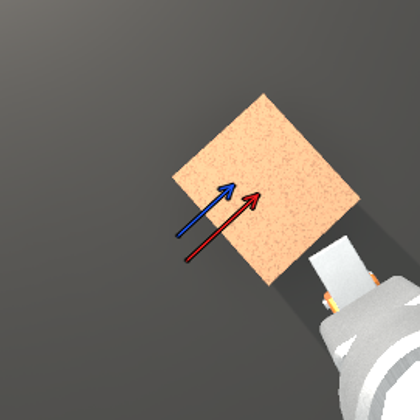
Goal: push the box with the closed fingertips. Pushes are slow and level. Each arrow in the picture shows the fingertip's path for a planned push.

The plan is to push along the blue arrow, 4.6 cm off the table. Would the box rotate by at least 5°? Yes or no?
Yes
